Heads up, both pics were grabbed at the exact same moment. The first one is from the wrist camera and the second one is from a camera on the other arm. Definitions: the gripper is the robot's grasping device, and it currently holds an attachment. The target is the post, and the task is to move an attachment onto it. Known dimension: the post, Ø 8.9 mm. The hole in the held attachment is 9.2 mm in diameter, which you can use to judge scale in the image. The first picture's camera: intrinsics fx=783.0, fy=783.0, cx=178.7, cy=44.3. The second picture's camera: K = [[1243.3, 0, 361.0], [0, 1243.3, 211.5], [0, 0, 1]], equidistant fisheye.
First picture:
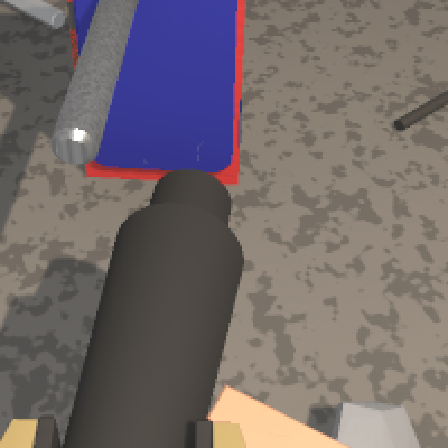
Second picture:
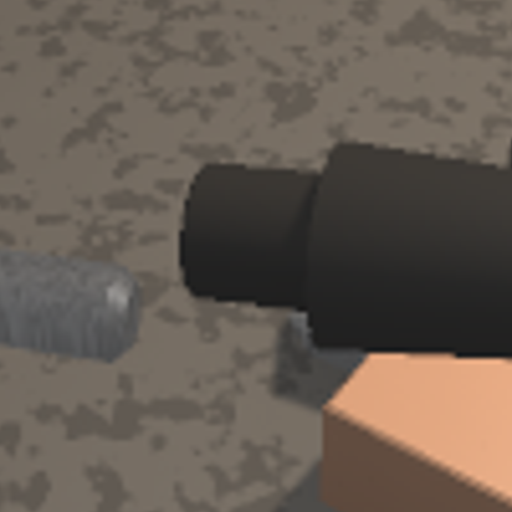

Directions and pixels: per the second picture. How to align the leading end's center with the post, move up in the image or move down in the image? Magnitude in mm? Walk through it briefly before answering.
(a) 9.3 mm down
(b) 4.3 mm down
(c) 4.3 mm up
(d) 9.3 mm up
Leading end at [202, 229], post at [132, 316]
Gap along the axis ≈ 1.1 mm
Pushed straight on, it lands at [192, 228]
Its miss has a component of 94.4 px up in the image
Scale that way ≈ 10.15 px/mm
Offset = 94.4 / 10.15 = 9.3 mm
Answer: a

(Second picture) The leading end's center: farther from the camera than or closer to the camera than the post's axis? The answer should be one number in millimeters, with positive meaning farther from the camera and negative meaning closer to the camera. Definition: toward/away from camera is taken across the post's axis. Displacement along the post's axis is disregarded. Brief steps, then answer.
The second picture: leading end at [202, 229], post at [132, 316]
The first picture: leading end at [192, 200], post at [72, 152]
Let g be the gap along the axis, d the offset away from the second picture's camera, and s the offset downward in the second picture
s ≈ -9.3 mm
In the second picture it looks 6.0 mm out along the axis: 0.97 g + 0.23 d + 0.01 s = 6.0
In the first picture it looks 23.6 mm across the axis (right is positive): 0.88 d - 0.48 s = 23.6
Solving: g = 1.1 mm, d = 21.7 mm
Answer: 21.7

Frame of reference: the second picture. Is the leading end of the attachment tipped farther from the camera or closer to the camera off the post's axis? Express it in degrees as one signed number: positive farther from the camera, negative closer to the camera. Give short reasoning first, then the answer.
If it were straight, the attachment would be seen about 79° from end-on
It's seen about 72° from end-on
Its rear end leans 79 - 72 = 7° closer to the camera, so its leading end points farther from the camera
Answer: 7
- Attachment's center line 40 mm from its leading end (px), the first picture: [147, 382]
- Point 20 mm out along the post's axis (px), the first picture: [47, 235]
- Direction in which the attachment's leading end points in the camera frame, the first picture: [0.17, -0.47, 0.87]
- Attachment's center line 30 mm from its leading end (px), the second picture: [480, 261]
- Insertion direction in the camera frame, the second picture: [-0.99, -0.12, 0.06]
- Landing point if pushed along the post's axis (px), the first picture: [192, 195]

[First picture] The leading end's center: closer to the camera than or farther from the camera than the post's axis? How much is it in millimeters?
Farther, 5.0 mm

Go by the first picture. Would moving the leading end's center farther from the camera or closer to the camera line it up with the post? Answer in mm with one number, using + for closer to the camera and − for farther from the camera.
5.0
